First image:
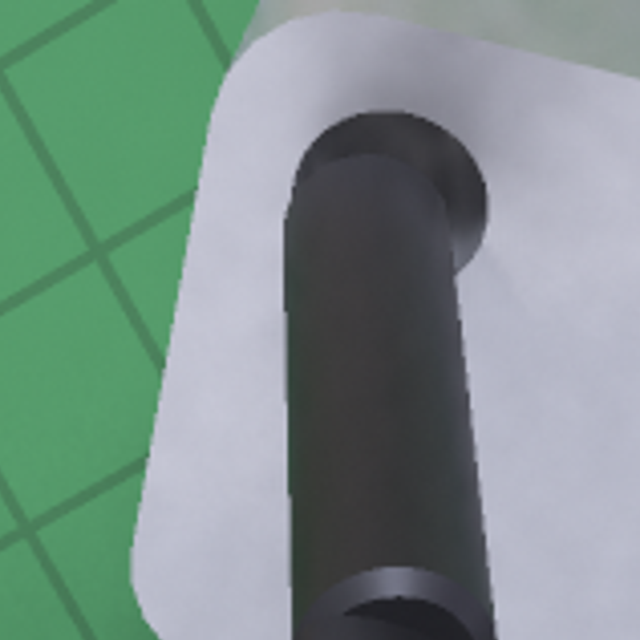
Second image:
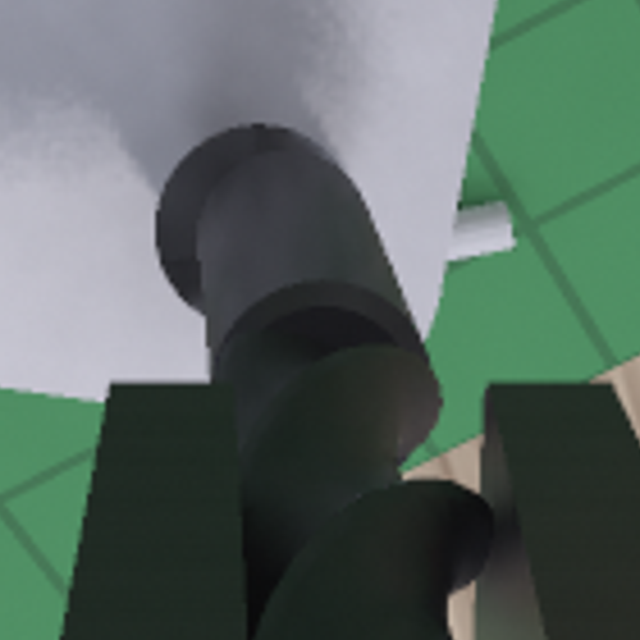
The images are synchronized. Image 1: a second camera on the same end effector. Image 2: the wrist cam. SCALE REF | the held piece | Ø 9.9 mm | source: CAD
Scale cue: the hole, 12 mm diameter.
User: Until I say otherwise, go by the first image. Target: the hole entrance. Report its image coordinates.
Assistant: (389, 205)
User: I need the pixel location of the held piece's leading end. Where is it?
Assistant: (365, 225)
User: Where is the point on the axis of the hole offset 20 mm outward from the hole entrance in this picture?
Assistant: (337, 361)
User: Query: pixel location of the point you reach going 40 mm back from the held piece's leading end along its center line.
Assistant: (390, 583)
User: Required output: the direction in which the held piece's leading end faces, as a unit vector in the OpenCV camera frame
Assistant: [0.00, -0.63, 0.78]
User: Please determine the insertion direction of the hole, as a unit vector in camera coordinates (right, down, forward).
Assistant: [0.18, -0.62, 0.76]
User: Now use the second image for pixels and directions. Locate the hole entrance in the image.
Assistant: (256, 227)
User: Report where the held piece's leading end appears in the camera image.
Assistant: (284, 234)
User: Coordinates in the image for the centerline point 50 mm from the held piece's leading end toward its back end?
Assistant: (325, 406)
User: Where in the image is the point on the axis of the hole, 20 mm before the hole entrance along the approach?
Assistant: (335, 283)
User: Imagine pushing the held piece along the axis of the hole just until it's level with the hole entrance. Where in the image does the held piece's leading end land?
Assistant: (273, 226)
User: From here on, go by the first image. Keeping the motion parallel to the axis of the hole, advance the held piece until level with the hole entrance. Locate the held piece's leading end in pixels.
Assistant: (372, 204)
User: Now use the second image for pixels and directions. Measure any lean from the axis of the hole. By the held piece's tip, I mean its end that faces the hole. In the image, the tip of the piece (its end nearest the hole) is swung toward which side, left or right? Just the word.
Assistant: right
